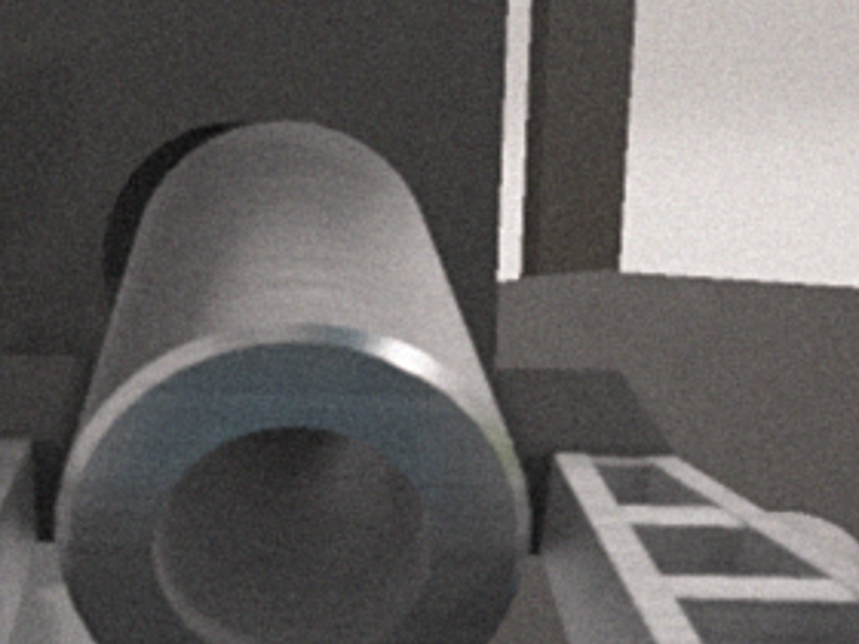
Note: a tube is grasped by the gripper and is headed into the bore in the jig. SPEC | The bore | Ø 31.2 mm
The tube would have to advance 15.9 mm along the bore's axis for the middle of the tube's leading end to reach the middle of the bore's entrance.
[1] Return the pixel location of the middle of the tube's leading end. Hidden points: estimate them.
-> (282, 272)

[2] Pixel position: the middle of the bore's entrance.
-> (236, 262)

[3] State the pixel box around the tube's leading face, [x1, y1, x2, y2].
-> [135, 122, 429, 406]

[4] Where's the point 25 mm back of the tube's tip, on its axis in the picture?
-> (285, 362)

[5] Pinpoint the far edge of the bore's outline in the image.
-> (358, 292)

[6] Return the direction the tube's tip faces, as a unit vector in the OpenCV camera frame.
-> [0.00, -0.46, 0.89]

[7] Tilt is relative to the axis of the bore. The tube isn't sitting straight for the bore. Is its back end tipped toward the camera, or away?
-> Toward

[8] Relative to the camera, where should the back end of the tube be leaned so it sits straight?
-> Away from the camera

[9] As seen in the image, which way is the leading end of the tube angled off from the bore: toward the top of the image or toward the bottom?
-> top

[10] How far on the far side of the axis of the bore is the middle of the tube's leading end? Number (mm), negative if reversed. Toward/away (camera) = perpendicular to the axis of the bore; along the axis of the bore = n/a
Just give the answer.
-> 0
